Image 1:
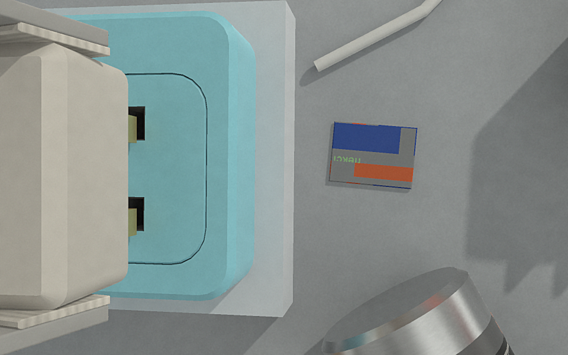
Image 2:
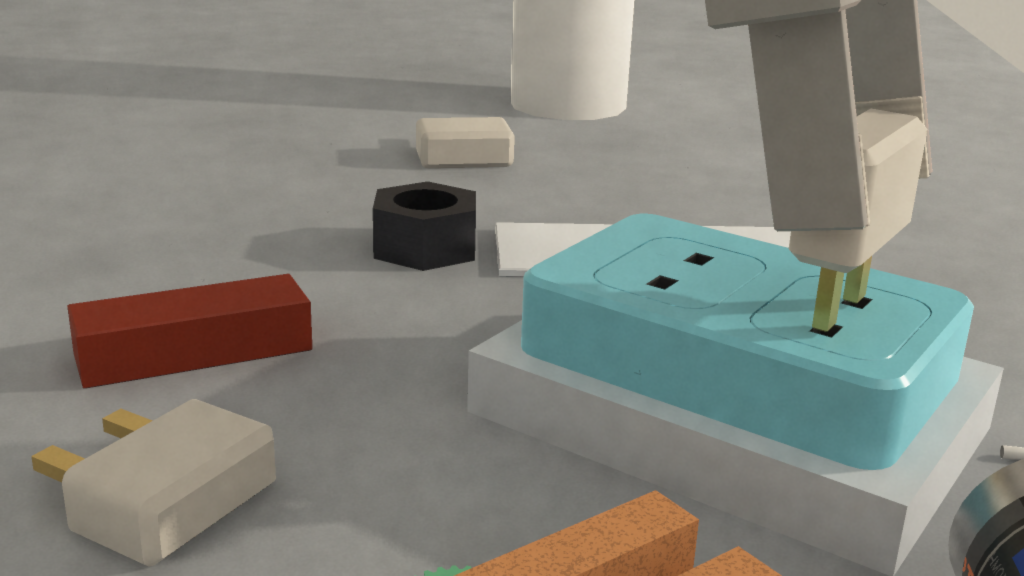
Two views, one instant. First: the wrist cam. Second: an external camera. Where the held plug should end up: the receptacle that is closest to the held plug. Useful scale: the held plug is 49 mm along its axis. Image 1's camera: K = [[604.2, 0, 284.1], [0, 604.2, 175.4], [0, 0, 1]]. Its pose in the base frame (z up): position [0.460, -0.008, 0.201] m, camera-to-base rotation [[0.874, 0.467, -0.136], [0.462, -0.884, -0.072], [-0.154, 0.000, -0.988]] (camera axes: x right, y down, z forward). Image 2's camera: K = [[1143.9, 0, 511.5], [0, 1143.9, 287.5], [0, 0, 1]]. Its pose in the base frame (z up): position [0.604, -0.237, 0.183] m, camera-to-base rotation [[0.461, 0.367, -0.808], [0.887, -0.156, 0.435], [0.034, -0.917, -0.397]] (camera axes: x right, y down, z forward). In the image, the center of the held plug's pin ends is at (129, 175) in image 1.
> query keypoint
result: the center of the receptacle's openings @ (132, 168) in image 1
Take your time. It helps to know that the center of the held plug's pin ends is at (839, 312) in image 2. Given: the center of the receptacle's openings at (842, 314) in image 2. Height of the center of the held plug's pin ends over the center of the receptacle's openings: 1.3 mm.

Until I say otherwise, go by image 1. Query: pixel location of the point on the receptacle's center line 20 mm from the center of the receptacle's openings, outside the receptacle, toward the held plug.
(94, 167)

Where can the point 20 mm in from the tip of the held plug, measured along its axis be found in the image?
(90, 175)

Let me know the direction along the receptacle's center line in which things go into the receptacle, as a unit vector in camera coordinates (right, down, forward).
[0.15, 0.00, 0.99]

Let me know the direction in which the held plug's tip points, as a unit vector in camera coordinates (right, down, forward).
[0.15, 0.00, 0.99]

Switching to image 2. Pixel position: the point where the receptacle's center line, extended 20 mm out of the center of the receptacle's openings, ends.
(853, 242)

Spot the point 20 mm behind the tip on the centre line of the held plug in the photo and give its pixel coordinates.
(851, 239)

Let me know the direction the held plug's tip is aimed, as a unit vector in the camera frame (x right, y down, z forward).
[-0.03, 0.92, 0.40]

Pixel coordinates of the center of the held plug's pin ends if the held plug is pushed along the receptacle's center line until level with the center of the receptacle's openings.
(838, 316)

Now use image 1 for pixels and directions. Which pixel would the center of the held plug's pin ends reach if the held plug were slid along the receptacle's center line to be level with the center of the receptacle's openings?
(131, 175)
